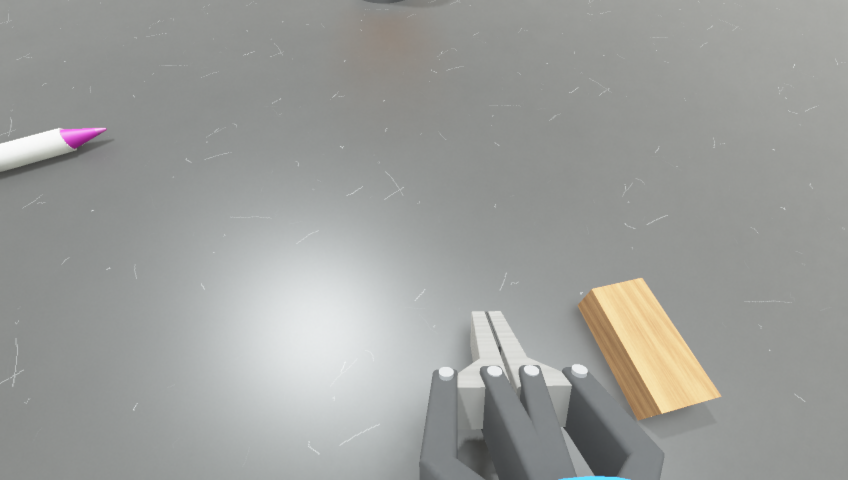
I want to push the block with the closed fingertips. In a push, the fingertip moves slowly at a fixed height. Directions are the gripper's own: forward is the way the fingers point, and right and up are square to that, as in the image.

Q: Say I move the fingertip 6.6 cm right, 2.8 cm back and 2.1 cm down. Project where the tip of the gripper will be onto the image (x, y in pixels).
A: (670, 414)

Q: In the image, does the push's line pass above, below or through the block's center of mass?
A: Below it

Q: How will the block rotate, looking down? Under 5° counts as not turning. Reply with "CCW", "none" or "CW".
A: CCW

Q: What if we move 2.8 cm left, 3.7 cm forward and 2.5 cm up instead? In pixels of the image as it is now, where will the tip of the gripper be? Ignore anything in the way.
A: (419, 246)

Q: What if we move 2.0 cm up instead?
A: (487, 286)
